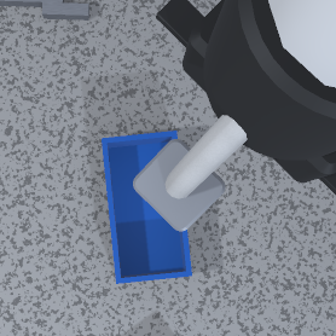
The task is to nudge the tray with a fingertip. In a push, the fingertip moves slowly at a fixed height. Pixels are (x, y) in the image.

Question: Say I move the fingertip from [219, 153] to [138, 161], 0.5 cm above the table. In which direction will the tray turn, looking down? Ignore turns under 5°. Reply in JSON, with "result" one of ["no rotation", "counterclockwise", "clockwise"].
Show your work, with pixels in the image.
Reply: In the image, it goes mostly left.
The center of mass is at [145, 208].
The push's line passes above the center of mass.
Pushing left, above the center of mass, turns it counterclockwise.
Answer: {"result": "counterclockwise"}
